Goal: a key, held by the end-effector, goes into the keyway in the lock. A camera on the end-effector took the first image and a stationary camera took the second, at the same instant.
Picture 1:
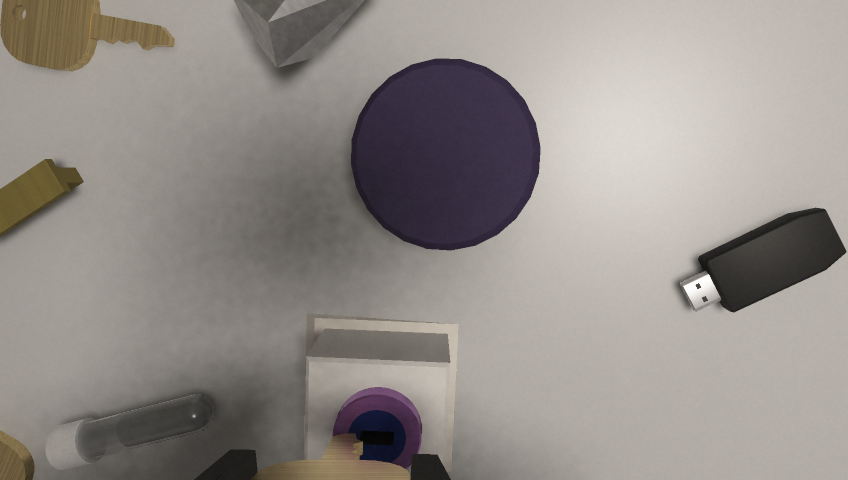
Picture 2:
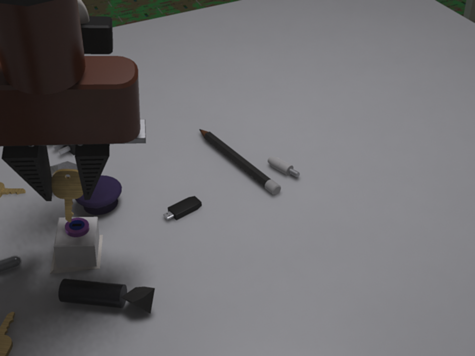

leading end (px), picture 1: (350, 439)
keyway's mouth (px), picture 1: (376, 437)
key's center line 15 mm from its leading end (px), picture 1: (343, 458)
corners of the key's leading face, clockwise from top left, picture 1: (345, 433), (355, 433), (355, 445), (345, 445)
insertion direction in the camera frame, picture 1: [0.01, -0.12, 0.99]
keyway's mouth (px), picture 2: (76, 225)
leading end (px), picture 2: (69, 221)
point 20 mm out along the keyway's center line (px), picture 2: (74, 207)
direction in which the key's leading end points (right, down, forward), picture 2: [-0.08, 0.90, 0.44]
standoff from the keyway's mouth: 3.3 mm
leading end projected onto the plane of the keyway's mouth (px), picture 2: (70, 224)
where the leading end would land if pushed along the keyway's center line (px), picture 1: (352, 432)
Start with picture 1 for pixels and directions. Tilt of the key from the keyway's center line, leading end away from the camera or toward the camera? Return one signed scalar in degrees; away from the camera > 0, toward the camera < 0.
12
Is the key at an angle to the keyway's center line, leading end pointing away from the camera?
yes
